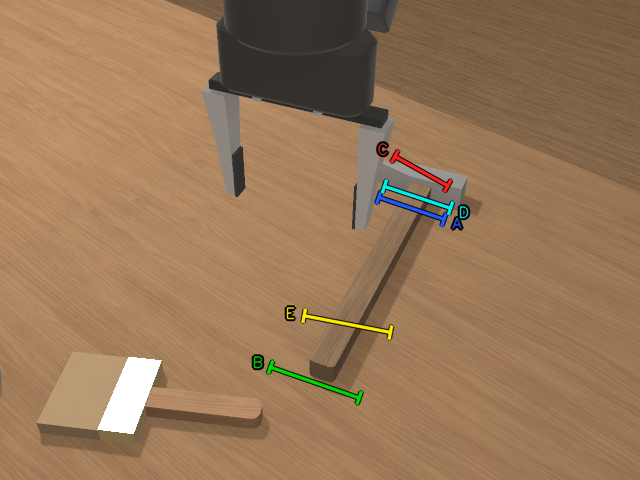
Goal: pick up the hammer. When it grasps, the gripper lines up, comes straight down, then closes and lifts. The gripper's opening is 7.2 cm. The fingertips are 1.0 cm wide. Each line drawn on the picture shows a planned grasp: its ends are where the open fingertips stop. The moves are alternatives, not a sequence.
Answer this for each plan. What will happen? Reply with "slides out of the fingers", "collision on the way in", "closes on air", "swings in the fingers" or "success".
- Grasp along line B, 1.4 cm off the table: closes on air
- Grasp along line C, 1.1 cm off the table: collision on the way in
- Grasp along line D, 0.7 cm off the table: success
